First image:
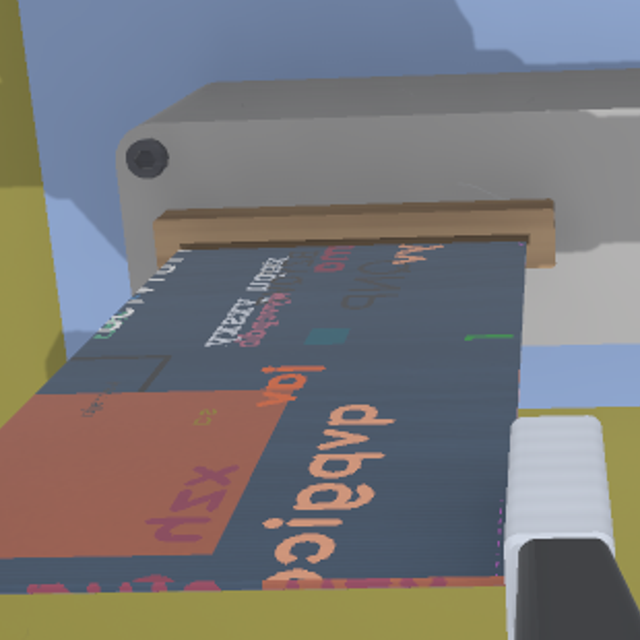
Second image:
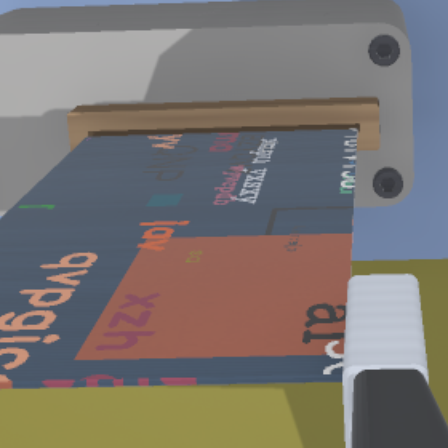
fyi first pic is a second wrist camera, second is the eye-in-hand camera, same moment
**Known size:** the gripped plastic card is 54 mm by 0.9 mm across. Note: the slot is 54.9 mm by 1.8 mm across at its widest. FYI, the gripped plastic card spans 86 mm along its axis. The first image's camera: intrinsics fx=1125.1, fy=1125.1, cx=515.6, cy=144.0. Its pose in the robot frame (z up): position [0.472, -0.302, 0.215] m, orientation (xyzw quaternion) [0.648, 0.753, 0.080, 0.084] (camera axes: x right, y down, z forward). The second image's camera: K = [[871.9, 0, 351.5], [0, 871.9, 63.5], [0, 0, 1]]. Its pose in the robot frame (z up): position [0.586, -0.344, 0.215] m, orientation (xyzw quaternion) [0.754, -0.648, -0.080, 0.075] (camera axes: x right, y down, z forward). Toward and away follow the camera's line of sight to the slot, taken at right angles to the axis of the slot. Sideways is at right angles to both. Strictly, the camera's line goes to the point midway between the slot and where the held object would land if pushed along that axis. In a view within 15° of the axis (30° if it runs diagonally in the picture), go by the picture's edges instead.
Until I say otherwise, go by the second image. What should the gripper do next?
It's lined up and straight, so guide it straight in.
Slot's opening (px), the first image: (354, 244)
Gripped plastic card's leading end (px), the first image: (352, 248)
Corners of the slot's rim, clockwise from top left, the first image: (183, 243), (525, 233), (526, 244), (184, 254)
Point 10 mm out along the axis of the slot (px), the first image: (343, 265)
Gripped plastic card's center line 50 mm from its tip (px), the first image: (276, 390)
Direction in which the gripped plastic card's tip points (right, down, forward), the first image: [0.03, -0.23, 0.97]
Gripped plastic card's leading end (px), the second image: (221, 134)
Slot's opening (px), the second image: (223, 131)
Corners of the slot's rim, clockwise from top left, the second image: (90, 131), (356, 123), (356, 132), (91, 139)
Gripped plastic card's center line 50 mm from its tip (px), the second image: (163, 239)
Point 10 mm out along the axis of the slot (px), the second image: (214, 146)
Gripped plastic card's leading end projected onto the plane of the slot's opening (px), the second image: (223, 131)
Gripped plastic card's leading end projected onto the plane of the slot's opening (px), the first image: (354, 243)
